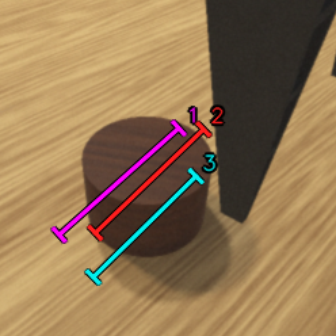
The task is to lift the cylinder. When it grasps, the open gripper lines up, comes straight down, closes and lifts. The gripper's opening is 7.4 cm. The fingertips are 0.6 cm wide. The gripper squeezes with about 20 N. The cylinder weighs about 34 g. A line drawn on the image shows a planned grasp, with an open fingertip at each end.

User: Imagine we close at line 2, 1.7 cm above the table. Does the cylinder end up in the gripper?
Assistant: Yes
